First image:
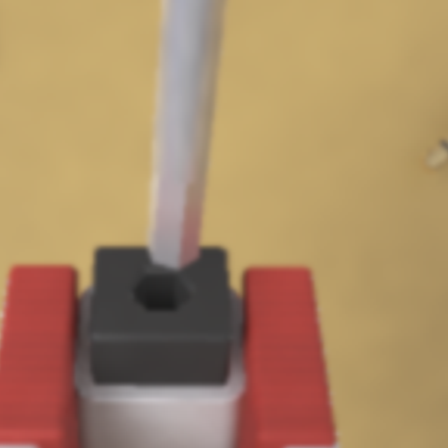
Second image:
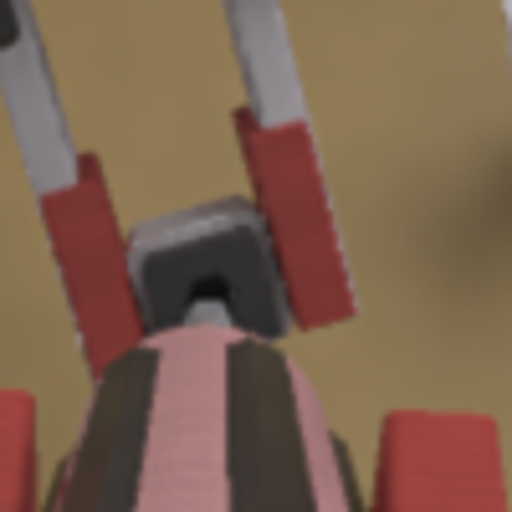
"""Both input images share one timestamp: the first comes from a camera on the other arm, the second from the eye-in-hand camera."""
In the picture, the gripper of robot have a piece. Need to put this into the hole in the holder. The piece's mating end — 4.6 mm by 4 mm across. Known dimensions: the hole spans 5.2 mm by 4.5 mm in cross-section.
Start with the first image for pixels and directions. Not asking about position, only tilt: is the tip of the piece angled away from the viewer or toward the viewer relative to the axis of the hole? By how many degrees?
0°
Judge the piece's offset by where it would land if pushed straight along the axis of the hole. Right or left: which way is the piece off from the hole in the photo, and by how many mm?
Right, 1 mm
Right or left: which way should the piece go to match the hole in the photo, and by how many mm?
Left, 1 mm
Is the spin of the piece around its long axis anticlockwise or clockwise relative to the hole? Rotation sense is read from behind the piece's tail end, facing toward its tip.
clockwise
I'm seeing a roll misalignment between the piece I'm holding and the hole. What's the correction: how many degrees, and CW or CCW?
19° CCW
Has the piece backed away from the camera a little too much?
Yes
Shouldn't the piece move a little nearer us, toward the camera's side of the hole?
Yes
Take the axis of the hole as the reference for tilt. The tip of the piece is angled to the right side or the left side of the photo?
It is angled to the left side.
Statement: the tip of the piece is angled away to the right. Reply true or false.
false
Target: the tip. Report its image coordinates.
[172, 252]
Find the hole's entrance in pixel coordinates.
[160, 288]
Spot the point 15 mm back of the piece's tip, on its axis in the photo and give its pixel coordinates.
[184, 115]
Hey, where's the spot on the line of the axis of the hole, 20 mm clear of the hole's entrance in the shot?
[163, 106]
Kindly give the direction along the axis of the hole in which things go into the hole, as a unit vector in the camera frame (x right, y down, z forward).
[0.01, 0.70, 0.72]
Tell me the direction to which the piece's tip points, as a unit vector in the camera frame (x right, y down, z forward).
[-0.04, 0.69, 0.72]
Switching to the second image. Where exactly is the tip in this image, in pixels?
[207, 321]
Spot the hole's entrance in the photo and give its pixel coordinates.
[211, 299]
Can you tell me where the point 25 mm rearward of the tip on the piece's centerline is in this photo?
[206, 368]
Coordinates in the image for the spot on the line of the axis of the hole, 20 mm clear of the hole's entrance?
[221, 331]
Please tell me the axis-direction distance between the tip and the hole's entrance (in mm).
3
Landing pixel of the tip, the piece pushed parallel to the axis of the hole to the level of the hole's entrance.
[206, 317]
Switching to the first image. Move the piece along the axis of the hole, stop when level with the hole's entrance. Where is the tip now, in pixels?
[172, 276]
